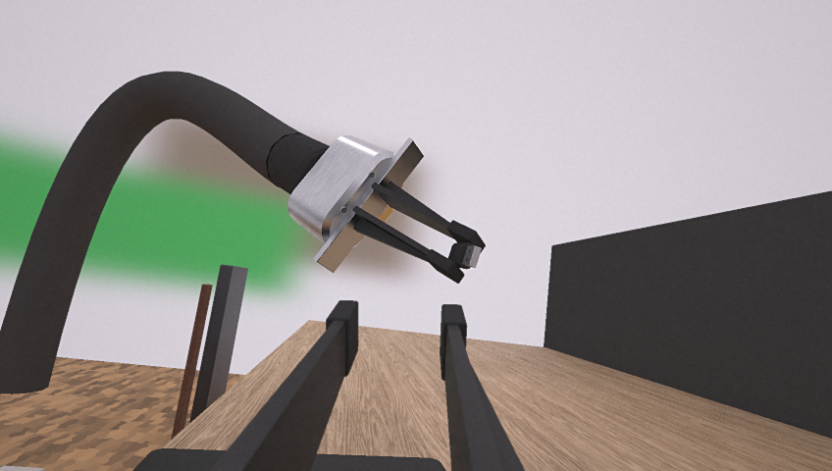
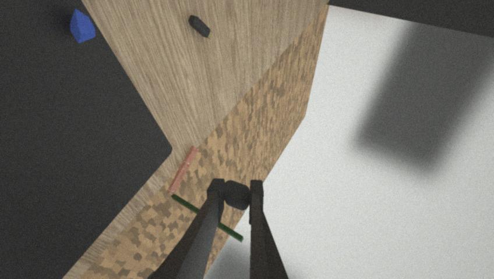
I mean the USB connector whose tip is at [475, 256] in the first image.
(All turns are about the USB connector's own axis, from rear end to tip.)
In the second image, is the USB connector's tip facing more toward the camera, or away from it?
away
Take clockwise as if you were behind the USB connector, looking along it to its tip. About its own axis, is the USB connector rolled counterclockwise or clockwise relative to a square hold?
clockwise
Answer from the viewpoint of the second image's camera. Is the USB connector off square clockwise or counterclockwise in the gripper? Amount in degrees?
19 degrees clockwise
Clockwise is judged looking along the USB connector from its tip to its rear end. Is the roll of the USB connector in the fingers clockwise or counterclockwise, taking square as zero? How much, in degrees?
19 degrees counterclockwise
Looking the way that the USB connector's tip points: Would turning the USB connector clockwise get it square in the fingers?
no
